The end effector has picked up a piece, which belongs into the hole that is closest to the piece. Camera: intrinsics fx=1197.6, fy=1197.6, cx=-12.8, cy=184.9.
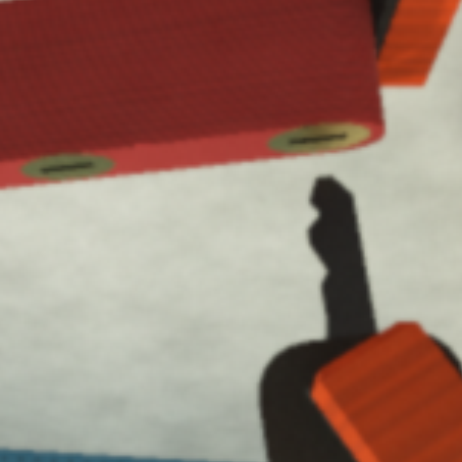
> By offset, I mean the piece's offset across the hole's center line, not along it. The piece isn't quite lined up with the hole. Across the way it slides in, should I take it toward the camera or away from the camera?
toward

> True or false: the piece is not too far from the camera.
False

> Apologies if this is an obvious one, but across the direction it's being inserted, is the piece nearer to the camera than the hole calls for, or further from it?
further

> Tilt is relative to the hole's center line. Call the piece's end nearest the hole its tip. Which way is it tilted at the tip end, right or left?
left

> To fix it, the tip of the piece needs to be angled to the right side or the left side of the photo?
It needs to be angled to the right side.

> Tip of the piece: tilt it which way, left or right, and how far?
3° to the right
